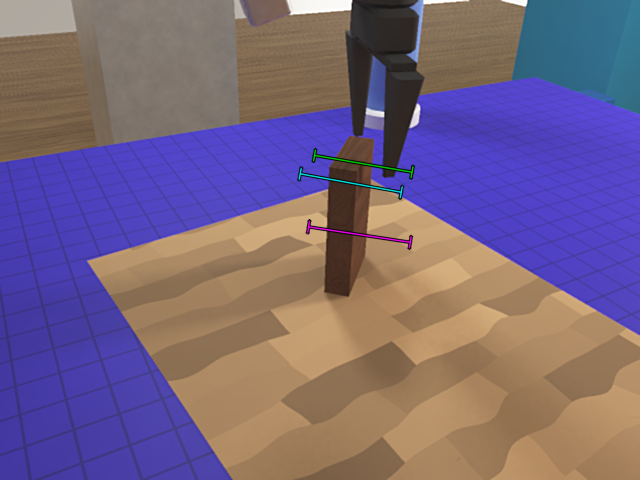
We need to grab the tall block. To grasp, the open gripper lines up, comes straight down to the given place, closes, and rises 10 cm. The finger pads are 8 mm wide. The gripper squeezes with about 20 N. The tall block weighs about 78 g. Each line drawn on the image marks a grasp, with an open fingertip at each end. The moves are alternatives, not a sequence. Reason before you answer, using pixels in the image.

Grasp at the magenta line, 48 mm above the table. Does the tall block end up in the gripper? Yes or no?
Open fingertips: [308, 226] and [410, 242]
Way in: clear.
The fingers overlap it by 59 mm from their tips.
Width at the pads: 24 mm
Once gripped, the pads press on it head-on.
Weight: about 78 g
Center of mass: [349, 216], 15 mm horizontally from the middle of where it's gripped
The pads can hold that.
Answer: Yes

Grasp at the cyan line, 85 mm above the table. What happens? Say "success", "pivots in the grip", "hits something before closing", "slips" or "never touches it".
Open fingertips: [300, 173] and [401, 192]
Way in: clear.
The fingers overlap it by 22 mm from their tips.
Width at the pads: 19 mm
Once gripped, the pads press on it head-on.
Weight: about 78 g
Center of mass: [349, 216], 6 mm horizontally from the middle of where it's gripped
The pads can hold that.
Answer: success
